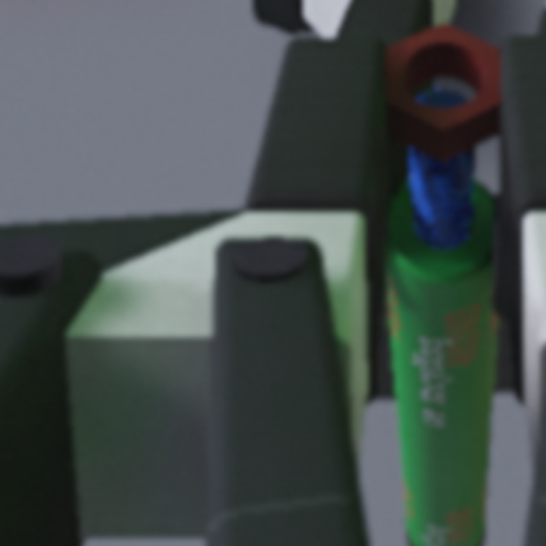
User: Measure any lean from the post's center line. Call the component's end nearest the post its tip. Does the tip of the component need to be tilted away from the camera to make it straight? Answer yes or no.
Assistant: yes
